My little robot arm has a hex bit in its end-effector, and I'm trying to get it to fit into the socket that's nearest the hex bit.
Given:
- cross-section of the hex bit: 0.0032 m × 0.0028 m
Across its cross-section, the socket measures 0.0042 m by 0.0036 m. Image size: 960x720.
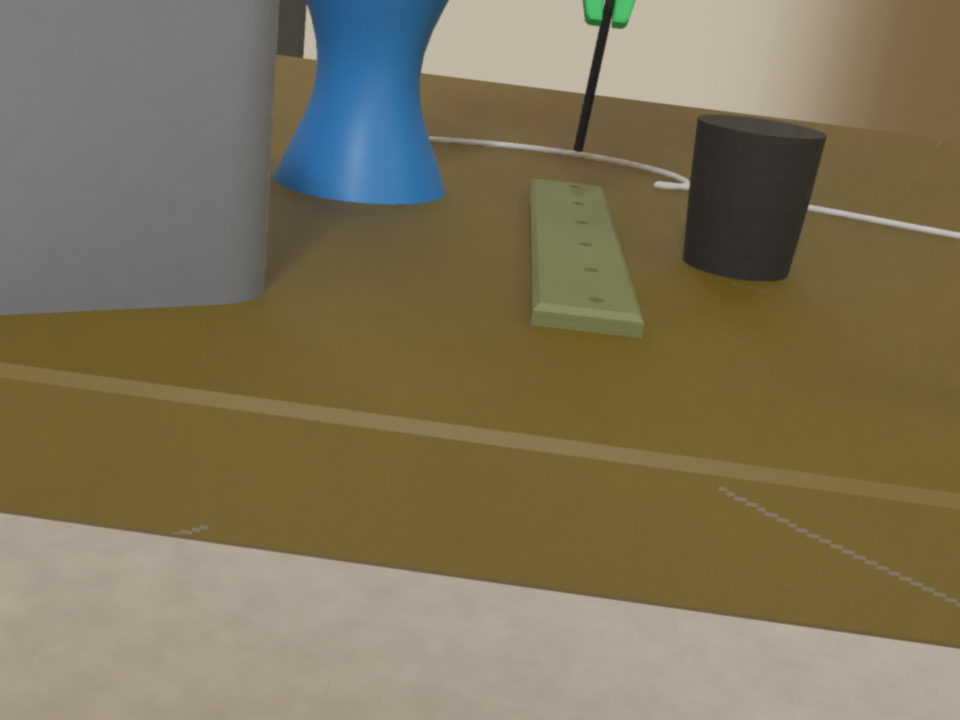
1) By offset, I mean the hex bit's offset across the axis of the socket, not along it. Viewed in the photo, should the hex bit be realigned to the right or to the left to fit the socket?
Right
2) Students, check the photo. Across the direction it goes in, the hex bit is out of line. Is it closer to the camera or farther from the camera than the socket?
Closer
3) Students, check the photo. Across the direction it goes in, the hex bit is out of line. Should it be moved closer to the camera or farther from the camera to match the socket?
Farther
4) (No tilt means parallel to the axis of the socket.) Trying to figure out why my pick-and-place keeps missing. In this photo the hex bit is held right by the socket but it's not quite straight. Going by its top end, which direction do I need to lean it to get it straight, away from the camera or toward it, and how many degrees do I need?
Away from the camera, 13.4°
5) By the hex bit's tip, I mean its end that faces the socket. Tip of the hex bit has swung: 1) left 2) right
1
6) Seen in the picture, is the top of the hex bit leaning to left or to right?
right
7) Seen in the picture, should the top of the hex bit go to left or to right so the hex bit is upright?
left
